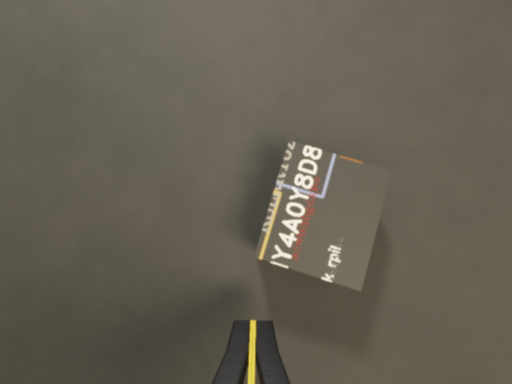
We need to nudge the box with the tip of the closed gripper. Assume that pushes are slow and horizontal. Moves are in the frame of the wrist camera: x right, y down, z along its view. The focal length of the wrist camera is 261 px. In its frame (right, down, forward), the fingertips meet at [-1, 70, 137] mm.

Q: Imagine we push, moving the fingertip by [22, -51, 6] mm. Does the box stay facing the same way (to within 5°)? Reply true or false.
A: false
